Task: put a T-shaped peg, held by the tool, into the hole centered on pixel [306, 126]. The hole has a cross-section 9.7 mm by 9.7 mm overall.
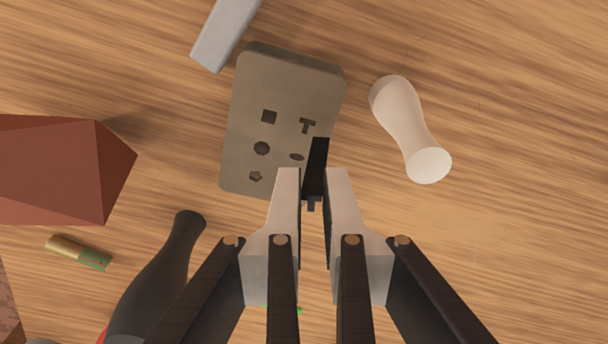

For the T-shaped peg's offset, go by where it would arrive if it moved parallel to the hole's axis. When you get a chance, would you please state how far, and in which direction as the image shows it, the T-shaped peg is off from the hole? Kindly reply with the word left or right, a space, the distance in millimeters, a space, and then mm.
right 8.6 mm

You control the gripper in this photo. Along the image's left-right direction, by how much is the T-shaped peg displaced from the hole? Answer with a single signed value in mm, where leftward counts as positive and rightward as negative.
-8.6 mm

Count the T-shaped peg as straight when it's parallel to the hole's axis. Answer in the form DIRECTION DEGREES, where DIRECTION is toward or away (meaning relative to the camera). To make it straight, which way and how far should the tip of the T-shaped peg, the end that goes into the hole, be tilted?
away 2

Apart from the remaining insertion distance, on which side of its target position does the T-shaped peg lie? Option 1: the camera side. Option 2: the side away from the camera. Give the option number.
2

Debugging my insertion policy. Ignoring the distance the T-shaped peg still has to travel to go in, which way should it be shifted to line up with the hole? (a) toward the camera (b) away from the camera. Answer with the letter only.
a

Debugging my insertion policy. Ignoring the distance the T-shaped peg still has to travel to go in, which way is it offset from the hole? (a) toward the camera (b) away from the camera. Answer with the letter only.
b

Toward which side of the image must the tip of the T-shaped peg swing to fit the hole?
Left

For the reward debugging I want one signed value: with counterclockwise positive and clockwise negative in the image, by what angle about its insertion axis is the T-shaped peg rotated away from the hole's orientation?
16°
